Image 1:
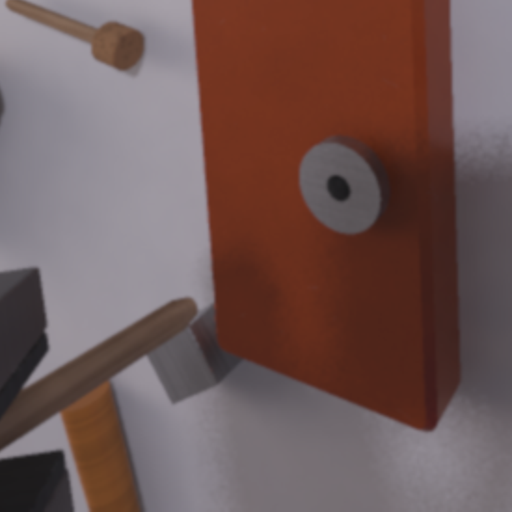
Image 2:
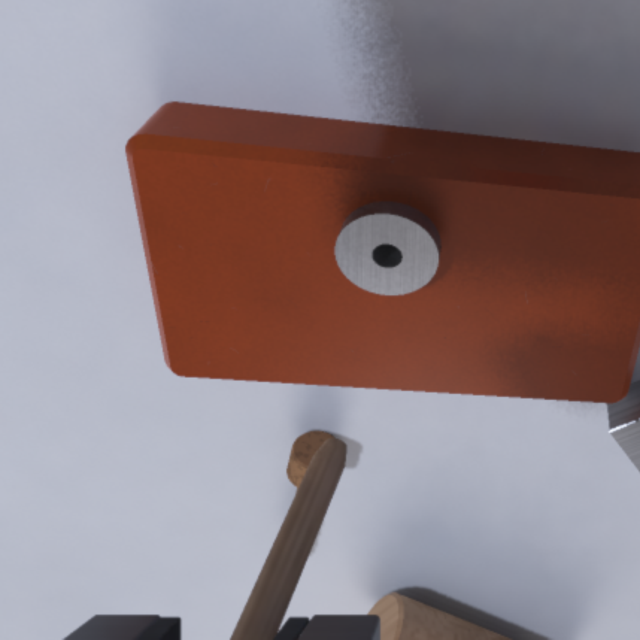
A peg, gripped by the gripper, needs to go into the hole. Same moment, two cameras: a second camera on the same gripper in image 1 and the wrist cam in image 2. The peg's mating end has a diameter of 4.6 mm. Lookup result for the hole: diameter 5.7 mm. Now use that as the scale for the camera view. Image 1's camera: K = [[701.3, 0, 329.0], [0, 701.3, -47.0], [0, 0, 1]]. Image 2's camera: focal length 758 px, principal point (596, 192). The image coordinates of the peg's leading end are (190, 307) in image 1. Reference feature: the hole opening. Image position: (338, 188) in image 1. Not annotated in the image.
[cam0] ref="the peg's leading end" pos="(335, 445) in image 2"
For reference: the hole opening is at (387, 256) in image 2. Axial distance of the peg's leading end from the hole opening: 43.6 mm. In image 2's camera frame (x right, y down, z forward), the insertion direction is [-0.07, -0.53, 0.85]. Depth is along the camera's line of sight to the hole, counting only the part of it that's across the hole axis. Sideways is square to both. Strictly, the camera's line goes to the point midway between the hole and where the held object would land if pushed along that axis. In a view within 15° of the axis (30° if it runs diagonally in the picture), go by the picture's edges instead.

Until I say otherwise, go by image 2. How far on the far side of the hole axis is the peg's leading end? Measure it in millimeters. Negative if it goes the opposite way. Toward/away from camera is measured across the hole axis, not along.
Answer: 1
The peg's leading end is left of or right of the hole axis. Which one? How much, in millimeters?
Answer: 0 mm
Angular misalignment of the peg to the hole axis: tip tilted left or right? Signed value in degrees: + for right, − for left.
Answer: 7
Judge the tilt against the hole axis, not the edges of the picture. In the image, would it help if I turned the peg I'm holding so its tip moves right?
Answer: No
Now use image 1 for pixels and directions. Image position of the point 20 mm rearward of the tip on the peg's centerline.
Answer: (81, 375)
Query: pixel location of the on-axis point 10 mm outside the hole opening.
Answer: (312, 210)
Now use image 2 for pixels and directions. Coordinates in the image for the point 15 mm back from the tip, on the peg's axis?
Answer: (293, 543)
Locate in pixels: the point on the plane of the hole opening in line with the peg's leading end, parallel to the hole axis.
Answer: (387, 259)
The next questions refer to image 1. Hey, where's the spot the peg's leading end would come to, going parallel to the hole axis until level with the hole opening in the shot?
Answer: (335, 188)
